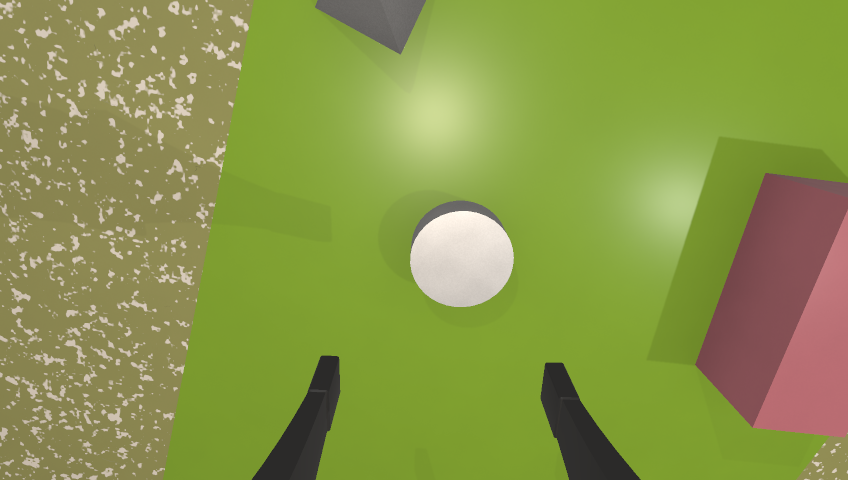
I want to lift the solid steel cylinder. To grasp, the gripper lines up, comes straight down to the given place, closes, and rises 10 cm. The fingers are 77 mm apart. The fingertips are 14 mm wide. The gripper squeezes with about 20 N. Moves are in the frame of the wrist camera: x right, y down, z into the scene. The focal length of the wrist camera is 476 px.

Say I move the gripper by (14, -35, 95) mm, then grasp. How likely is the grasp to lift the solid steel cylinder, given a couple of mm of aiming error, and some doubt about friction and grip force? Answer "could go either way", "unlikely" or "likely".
likely

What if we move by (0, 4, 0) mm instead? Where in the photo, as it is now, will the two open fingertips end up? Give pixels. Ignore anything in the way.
(339, 386) and (542, 392)

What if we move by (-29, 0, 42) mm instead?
(293, 349) and (458, 354)

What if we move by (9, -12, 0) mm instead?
(364, 343) and (566, 349)

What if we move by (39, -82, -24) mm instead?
(444, 146) and (677, 154)
